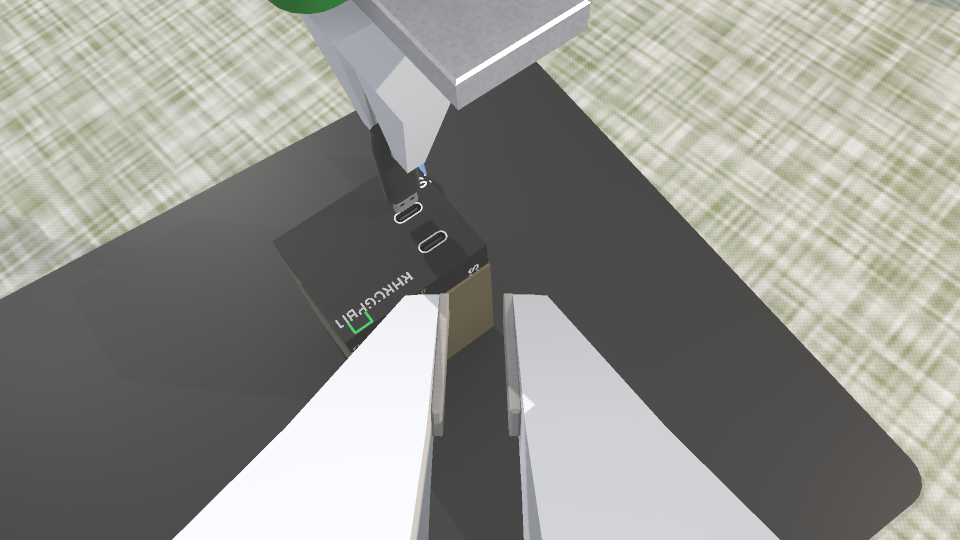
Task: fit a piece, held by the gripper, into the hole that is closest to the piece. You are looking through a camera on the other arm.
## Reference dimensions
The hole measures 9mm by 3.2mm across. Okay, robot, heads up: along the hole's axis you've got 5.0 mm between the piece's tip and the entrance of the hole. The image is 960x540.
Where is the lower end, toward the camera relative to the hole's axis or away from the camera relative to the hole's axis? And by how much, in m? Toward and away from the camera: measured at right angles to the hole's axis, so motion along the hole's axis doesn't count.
Toward, 0.0002 m

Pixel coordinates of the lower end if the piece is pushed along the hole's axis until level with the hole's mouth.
(408, 213)

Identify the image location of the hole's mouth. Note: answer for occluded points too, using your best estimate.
(408, 212)

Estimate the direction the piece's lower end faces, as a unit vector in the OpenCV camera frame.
[0.04, 0.44, 0.90]

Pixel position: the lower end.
(406, 204)

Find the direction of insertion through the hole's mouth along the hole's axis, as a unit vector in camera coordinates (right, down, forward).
[0.04, 0.44, 0.90]

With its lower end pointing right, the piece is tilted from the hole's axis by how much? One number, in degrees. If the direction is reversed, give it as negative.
0

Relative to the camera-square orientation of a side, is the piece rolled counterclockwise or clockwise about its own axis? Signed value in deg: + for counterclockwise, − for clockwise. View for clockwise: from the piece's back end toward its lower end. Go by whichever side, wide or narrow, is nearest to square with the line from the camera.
23
